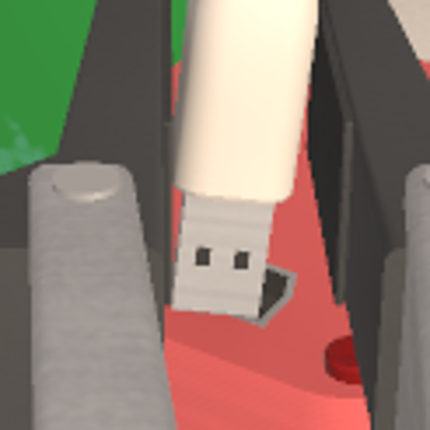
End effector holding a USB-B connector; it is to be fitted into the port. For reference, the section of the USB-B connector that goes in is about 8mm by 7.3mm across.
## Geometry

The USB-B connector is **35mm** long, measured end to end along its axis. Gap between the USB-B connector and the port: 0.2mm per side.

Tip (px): [212, 297]
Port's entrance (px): [242, 286]
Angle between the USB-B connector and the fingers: 96°
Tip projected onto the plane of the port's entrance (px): [212, 316]
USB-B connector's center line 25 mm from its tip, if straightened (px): [212, 62]
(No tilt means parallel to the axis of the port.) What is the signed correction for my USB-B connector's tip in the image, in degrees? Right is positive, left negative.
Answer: 7°
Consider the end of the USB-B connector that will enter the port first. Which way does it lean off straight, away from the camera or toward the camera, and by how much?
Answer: Toward the camera, 11°
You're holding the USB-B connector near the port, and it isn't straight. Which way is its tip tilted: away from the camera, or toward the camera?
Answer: toward
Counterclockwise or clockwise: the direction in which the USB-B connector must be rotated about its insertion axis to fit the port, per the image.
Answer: clockwise
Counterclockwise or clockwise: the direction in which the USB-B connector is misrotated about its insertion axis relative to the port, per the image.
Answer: counterclockwise
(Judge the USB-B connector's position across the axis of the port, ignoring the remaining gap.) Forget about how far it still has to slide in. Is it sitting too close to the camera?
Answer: Yes
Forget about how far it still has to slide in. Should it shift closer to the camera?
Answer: No
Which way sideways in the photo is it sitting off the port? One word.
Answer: left
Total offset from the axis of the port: 6 mm
